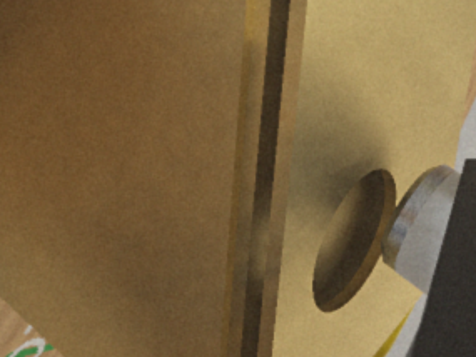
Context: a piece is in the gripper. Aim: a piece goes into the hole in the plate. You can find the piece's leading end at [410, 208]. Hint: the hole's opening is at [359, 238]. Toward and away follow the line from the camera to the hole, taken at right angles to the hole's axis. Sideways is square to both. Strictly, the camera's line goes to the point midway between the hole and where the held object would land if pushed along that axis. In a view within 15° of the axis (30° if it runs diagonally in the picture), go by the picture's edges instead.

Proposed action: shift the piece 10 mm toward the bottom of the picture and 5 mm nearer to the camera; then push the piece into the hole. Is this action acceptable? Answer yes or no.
No. Swing the piece's tail end 11.6 deg toward the top of the picture and 6.7 deg nearer to the camera, pivoting on its leading end. Then make that move, and guide it straight in.
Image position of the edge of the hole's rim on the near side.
[327, 228]
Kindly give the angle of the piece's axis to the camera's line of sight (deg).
75.6 deg
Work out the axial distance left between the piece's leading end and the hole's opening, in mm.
7 mm
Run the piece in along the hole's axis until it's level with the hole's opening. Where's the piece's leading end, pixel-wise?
[386, 198]
